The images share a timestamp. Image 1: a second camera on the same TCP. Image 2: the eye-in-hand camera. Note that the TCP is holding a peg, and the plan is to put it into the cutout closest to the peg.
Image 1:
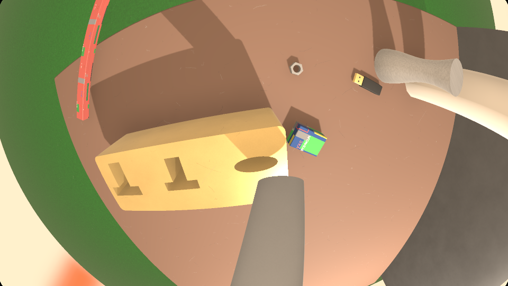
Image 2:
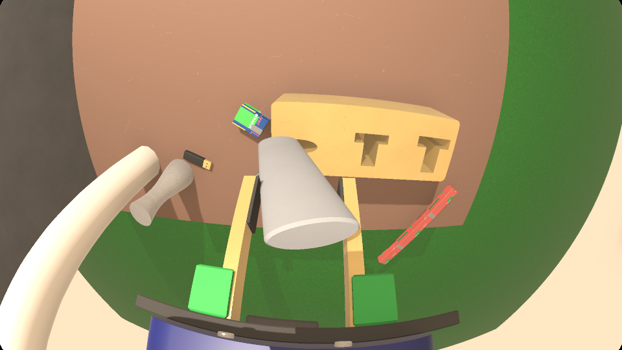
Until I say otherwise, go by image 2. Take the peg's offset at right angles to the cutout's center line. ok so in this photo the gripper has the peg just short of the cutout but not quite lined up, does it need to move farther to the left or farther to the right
farther to the right

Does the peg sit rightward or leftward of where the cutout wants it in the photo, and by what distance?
Leftward, 19.2 mm

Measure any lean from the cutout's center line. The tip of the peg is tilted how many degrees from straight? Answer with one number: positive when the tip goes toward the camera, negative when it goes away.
-10°

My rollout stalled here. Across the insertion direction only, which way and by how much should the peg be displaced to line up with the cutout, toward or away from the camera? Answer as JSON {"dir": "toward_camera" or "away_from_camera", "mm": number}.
{"dir": "away_from_camera", "mm": 3.1}

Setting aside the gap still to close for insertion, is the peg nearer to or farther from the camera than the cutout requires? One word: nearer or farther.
nearer

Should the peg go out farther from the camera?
Yes

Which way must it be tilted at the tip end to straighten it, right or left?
right

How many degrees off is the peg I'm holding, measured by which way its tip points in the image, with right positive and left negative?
-12°
